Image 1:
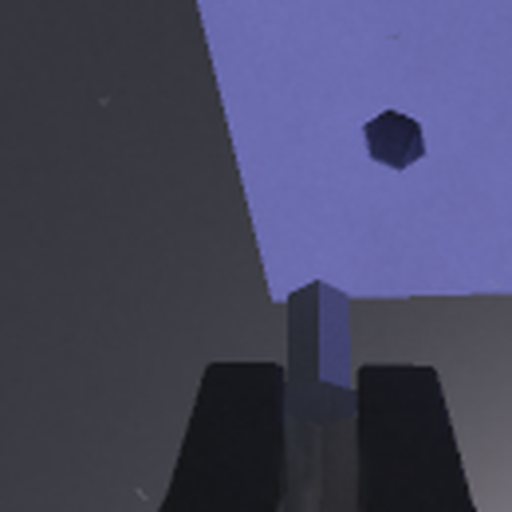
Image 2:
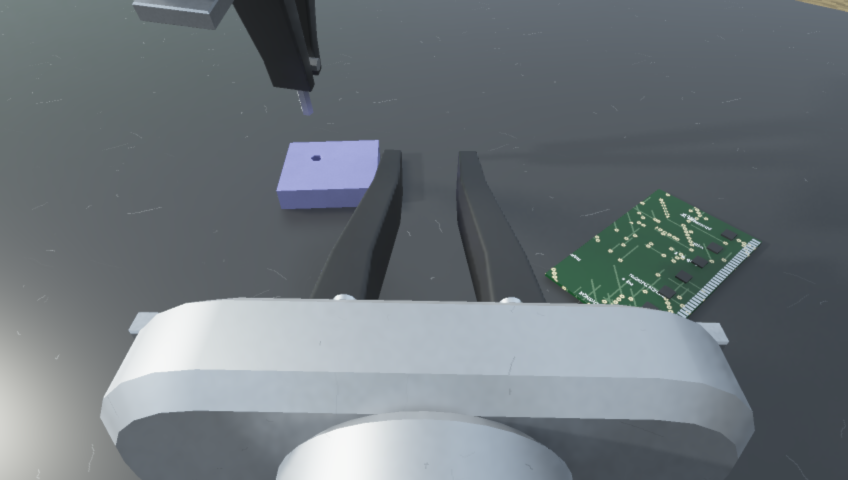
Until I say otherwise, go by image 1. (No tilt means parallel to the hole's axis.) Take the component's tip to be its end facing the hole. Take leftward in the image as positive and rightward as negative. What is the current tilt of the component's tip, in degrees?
12°
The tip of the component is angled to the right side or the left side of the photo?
It is angled to the left side.
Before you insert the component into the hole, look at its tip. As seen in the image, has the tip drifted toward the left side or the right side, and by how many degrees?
The left side, 12 degrees
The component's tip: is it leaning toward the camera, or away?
away
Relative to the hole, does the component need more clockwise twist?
No.
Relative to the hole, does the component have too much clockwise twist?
Yes.
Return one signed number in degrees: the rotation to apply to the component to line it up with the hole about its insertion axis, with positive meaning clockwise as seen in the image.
-12
